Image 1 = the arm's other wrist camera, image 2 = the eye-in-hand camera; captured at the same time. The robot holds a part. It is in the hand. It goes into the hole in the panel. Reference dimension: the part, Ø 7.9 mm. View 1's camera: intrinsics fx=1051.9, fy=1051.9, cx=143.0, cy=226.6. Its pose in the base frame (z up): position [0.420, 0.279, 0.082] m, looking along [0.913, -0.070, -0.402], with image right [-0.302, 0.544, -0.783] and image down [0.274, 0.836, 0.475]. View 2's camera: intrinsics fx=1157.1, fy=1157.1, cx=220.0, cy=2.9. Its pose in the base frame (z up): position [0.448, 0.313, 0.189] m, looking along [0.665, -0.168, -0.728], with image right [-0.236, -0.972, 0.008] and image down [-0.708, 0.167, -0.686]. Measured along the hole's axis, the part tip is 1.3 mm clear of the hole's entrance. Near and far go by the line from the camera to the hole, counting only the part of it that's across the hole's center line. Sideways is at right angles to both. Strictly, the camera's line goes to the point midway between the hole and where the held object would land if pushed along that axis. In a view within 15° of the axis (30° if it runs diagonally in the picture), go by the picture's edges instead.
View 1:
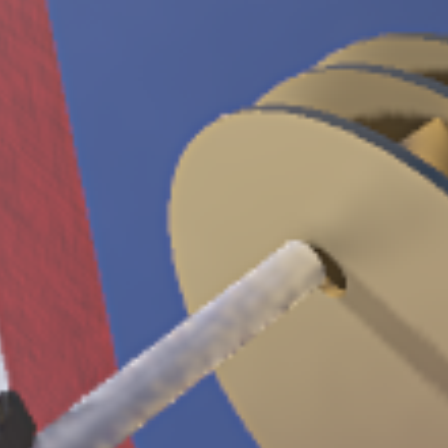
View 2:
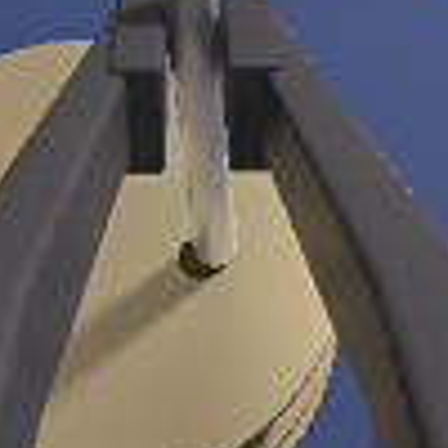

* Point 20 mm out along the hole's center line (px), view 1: (225, 341)
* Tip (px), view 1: (305, 262)
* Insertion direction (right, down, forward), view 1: [0.78, -0.48, 0.40]
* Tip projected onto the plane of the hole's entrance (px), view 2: (215, 250)
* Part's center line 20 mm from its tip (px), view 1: (209, 337)
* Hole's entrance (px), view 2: (200, 258)
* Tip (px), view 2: (215, 247)

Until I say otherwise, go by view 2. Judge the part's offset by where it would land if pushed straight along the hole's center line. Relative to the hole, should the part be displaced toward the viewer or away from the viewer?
Toward the viewer

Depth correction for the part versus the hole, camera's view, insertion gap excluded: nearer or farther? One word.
nearer
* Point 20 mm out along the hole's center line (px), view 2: (200, 197)
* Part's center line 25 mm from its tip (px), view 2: (207, 168)
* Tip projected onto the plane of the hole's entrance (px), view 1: (312, 258)

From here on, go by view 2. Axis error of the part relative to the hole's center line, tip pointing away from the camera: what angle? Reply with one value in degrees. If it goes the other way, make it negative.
0.0

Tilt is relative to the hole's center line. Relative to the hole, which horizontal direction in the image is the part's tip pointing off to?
Right

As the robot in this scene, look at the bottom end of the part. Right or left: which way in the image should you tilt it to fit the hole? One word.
left
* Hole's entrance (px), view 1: (325, 273)
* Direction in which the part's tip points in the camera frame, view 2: [0.05, 0.69, 0.73]
